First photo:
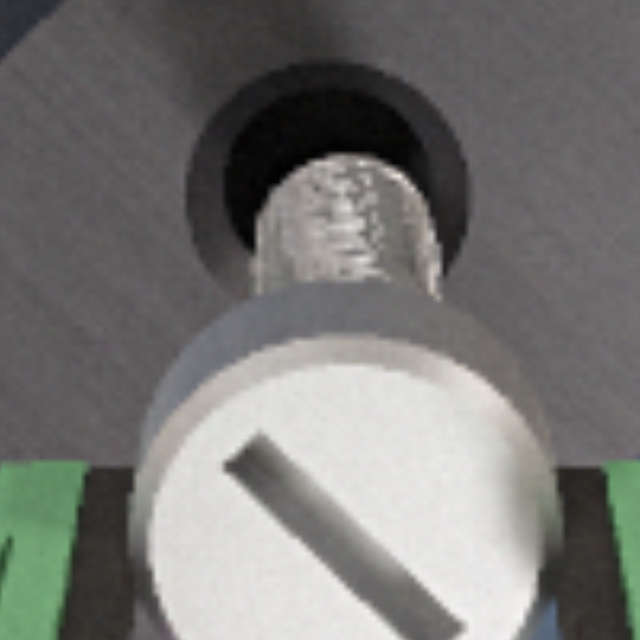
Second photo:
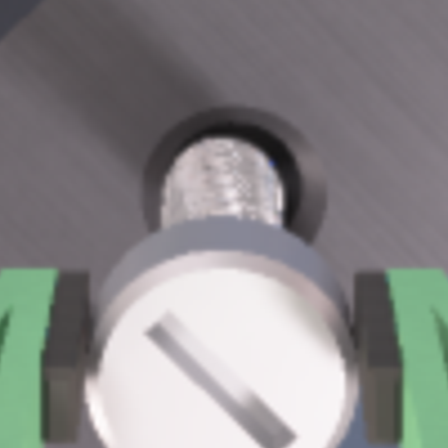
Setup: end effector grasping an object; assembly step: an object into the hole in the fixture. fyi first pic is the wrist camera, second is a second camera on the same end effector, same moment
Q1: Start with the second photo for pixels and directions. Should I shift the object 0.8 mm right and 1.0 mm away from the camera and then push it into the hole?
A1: Yes. It's already straight, so go ahead.
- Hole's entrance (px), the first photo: (327, 198)
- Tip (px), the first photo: (345, 238)
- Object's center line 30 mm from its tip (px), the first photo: (345, 502)
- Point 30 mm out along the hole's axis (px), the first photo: (324, 450)
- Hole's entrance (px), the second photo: (234, 195)
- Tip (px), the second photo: (222, 192)
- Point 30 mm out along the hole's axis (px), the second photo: (235, 358)
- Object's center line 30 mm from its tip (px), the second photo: (222, 357)
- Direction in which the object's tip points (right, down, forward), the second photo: [-0.01, -0.25, 0.97]
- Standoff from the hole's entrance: 2.4 mm
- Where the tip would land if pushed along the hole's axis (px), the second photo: (222, 180)
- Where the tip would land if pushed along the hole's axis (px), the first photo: (345, 220)
